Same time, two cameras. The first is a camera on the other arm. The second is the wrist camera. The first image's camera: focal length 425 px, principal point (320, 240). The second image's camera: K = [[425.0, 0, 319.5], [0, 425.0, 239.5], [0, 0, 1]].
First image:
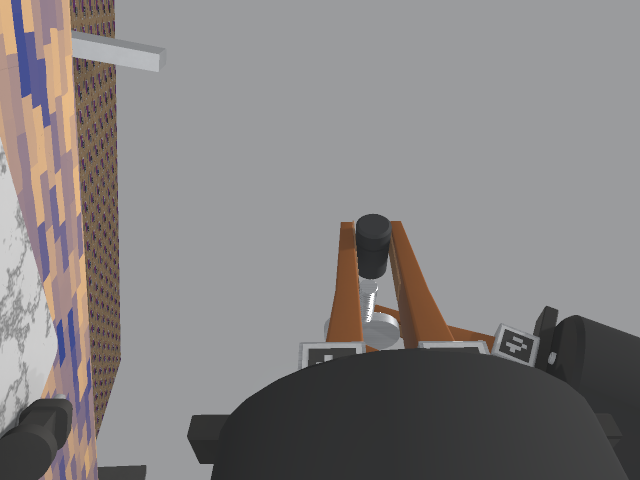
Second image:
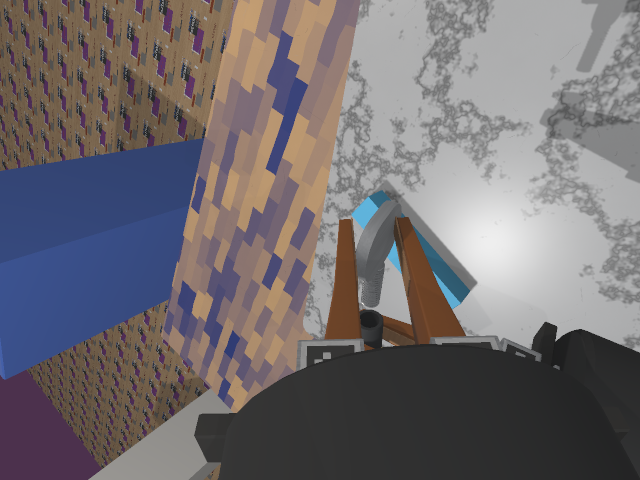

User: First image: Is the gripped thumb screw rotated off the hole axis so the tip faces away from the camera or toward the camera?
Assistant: away
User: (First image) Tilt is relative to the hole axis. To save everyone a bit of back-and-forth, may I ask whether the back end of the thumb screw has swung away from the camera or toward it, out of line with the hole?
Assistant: Toward
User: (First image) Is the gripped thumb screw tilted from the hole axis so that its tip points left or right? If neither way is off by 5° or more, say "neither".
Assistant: neither
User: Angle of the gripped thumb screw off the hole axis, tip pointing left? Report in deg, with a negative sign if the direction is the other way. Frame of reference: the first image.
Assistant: -3
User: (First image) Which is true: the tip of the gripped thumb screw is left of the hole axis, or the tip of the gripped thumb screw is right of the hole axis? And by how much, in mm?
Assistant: right, 0.2 mm
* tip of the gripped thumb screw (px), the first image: (368, 285)
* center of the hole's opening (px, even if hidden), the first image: (370, 267)
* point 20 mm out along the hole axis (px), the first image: (367, 297)
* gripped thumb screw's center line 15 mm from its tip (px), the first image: (365, 307)
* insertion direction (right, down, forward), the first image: [-0.03, -0.69, -0.73]
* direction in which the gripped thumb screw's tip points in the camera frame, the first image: [0.02, -0.72, -0.69]
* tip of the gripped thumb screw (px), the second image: (370, 301)
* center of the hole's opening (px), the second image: (369, 319)
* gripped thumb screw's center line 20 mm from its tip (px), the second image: (374, 266)
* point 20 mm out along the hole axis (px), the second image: (370, 288)
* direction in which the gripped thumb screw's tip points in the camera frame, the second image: [-0.02, 0.79, 0.62]
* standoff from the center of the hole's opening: 12.0 mm
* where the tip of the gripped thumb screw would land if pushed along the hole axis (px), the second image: (369, 319)
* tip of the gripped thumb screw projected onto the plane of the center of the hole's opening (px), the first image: (370, 267)
